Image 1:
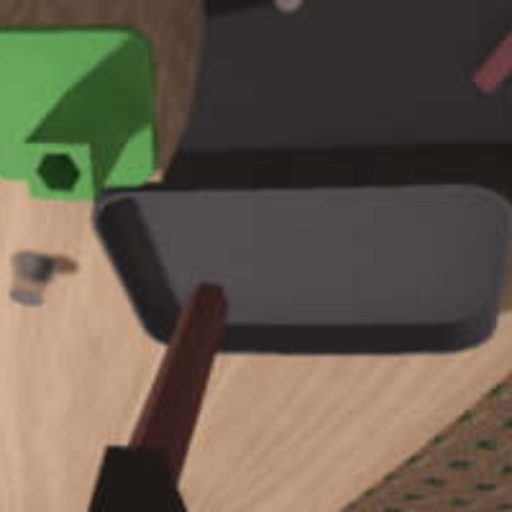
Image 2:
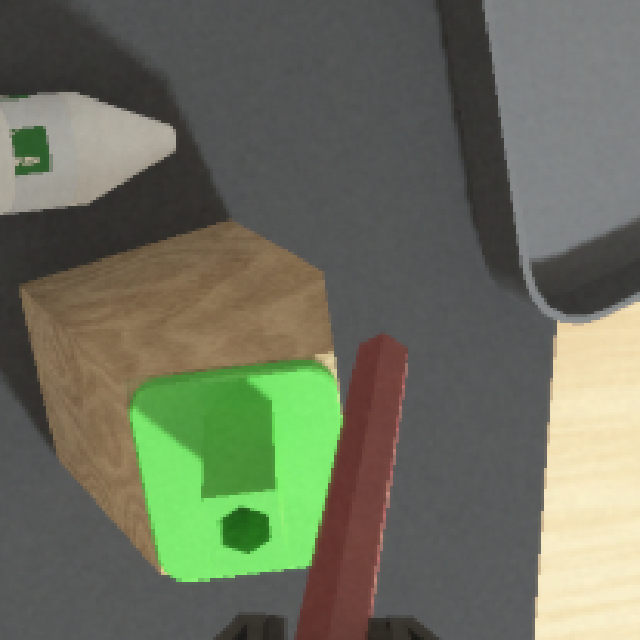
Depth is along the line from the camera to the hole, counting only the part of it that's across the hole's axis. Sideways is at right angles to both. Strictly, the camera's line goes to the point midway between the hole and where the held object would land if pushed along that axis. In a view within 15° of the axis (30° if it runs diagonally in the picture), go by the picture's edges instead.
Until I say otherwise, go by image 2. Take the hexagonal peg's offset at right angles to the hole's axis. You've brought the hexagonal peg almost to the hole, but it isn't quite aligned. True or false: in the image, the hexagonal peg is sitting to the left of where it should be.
False
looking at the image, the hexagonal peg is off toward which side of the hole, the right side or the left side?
the right side
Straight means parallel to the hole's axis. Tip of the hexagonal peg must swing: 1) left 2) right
1
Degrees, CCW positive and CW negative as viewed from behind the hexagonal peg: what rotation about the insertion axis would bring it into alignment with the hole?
9°
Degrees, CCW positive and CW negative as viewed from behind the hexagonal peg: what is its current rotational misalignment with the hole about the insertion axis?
-9°
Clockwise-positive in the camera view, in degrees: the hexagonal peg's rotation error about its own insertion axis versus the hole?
9°
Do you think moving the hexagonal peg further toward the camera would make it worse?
Yes
